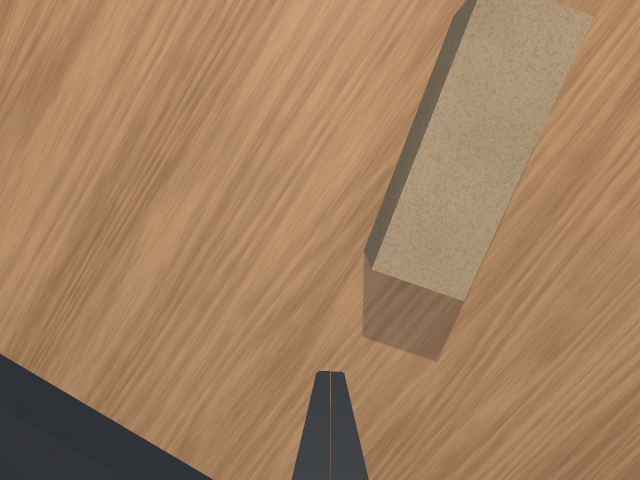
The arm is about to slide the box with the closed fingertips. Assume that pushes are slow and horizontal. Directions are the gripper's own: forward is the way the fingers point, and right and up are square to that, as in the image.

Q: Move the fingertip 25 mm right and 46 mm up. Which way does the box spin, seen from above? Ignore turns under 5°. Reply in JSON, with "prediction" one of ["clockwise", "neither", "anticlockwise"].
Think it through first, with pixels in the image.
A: The push goes from [330, 376] to [416, 232].
In the image, it goes mostly up.
The center of mass is at [458, 154]. Projected to the push's height, it's at [465, 153].
The push's line passes through the center of mass.
Pushing up, through the center of mass, slides it with almost no turn.
Answer: {"prediction": "neither"}

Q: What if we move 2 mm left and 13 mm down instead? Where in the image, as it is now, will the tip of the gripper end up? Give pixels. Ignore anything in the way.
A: [323, 412]
